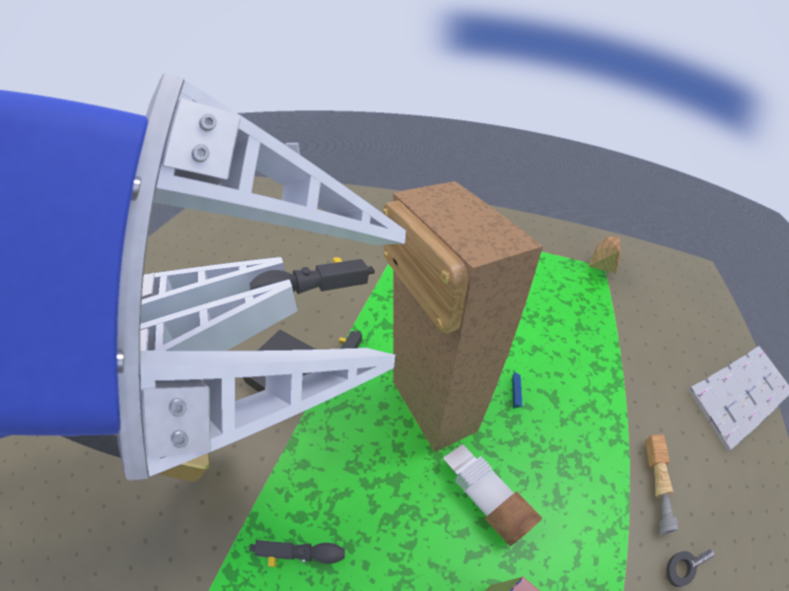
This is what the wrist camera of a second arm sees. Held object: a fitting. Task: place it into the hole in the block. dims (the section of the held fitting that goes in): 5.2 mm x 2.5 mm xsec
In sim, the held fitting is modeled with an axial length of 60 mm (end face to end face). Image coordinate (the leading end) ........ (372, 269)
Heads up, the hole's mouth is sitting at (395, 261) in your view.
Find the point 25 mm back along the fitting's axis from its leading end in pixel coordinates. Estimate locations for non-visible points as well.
(325, 277)

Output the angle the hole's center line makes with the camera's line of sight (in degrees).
70

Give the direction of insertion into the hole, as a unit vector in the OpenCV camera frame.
[0.90, -0.29, 0.32]

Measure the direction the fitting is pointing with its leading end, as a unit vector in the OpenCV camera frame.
[0.88, -0.17, 0.45]

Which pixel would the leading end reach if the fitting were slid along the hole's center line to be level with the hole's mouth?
(396, 263)

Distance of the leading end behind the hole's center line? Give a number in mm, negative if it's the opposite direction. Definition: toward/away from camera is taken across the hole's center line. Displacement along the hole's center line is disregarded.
-1

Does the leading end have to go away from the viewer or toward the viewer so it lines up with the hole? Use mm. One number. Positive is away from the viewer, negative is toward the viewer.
+1

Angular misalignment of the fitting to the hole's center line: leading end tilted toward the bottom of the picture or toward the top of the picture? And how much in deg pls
7 degrees down

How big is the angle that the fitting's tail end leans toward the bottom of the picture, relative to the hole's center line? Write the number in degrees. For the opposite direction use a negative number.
-7

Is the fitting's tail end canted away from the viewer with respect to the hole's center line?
No

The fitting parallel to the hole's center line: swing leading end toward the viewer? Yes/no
Yes

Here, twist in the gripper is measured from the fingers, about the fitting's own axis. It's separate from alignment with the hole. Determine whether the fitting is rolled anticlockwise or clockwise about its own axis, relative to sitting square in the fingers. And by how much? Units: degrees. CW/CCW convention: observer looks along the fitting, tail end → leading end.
Hard to tell from this view: somewhere between 36 degrees clockwise and 9 degrees anticlockwise. A closer look or another angle would help.

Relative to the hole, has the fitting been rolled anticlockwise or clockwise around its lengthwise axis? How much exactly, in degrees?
Hard to tell from this view: somewhere between 20 degrees clockwise and 24 degrees anticlockwise. I'd look again from closer, or from another side.
